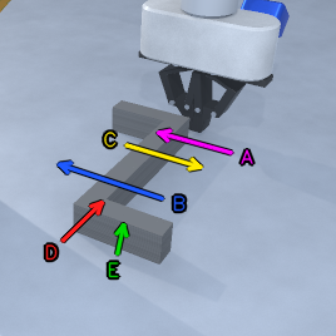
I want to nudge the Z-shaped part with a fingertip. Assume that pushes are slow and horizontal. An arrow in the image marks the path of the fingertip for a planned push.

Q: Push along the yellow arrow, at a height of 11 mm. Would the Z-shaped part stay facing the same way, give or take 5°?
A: No.
